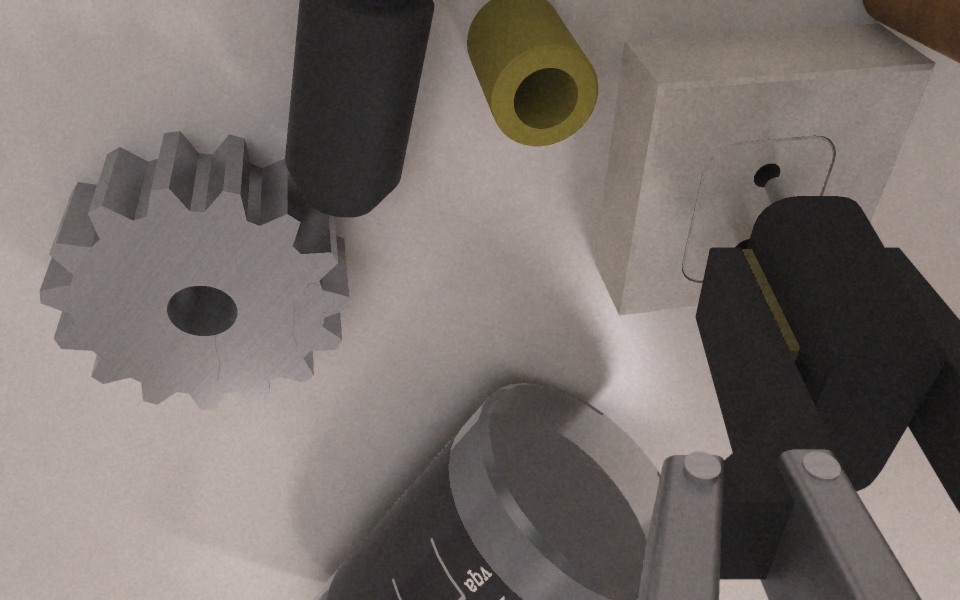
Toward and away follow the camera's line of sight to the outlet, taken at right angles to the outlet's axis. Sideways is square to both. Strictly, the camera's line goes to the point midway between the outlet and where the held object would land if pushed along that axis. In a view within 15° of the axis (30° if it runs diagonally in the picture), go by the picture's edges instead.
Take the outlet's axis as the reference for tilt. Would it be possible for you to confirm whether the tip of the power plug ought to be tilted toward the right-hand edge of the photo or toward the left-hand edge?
It ought to be tilted toward the left-hand edge.
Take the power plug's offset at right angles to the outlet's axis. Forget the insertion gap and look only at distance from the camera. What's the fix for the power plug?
Move it toward the camera.
